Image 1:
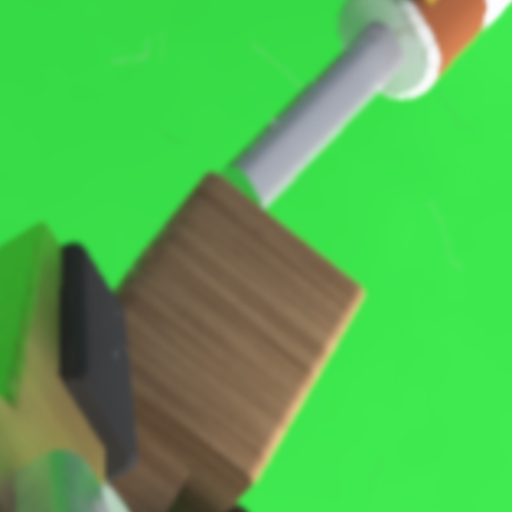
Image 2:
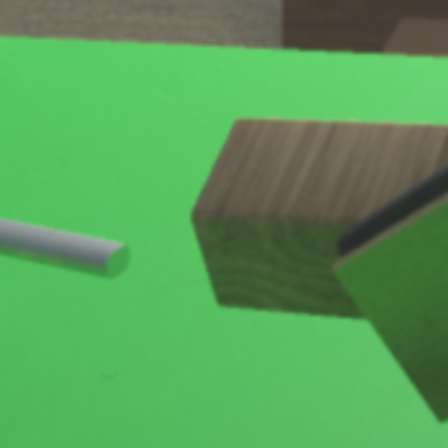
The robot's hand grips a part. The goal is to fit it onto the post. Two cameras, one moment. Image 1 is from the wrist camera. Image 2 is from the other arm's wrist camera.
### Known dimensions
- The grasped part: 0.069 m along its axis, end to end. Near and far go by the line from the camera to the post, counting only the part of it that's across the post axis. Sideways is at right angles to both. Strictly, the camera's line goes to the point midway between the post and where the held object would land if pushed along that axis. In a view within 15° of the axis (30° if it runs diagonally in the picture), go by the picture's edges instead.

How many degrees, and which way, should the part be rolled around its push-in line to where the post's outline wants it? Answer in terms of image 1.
22° clockwise.

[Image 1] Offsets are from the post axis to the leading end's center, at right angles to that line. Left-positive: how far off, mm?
-5.2 mm

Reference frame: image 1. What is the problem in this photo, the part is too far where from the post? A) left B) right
B

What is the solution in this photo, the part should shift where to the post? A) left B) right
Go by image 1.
A

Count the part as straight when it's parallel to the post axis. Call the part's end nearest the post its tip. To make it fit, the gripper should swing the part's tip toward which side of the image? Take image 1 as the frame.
Right

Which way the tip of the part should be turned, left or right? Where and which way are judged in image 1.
It should be turned to the right.

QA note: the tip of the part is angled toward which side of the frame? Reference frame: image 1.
Left

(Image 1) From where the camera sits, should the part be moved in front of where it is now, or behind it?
behind

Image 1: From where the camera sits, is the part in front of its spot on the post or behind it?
in front

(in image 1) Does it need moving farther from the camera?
Yes.
